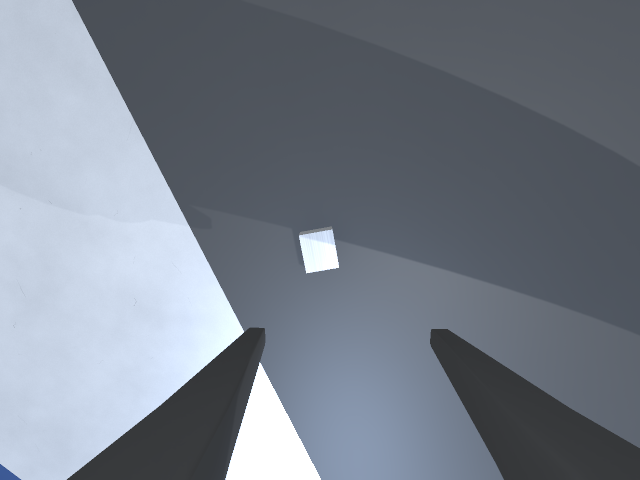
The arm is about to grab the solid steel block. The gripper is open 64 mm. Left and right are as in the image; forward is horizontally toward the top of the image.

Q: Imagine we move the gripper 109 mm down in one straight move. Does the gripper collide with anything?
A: No

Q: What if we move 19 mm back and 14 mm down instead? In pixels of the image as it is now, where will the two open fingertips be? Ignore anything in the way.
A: [272, 359] and [416, 360]

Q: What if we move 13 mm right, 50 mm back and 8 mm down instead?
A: [301, 430] and [446, 431]
